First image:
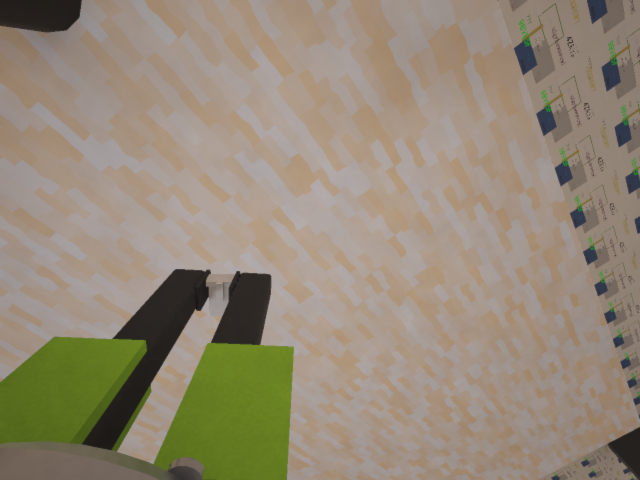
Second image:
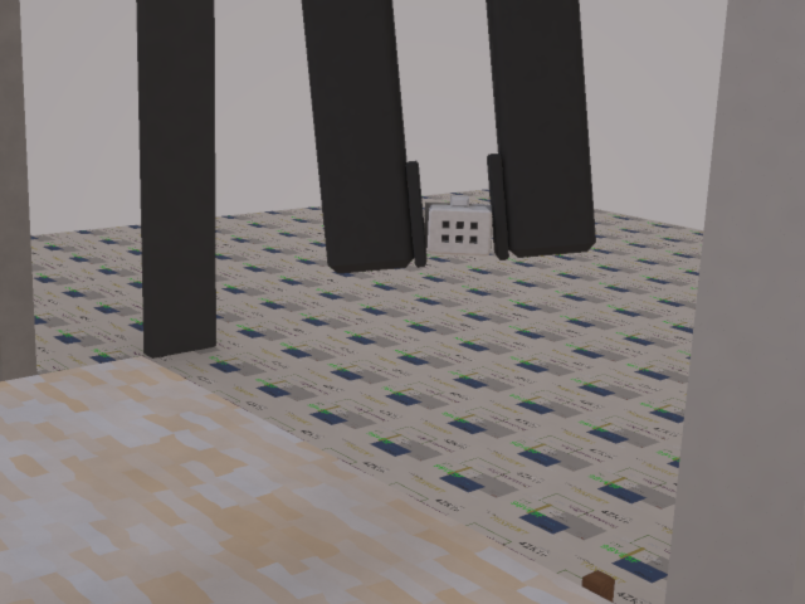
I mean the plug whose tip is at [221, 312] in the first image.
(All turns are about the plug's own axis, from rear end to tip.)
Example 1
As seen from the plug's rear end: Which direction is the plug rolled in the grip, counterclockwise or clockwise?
Counterclockwise

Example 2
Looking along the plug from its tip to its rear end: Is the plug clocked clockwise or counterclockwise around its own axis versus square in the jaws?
Clockwise

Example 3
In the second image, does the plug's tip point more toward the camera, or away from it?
Toward

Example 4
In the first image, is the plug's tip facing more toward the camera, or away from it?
Away

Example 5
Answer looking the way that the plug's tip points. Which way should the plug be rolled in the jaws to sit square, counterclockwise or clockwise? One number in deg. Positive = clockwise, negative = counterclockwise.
8
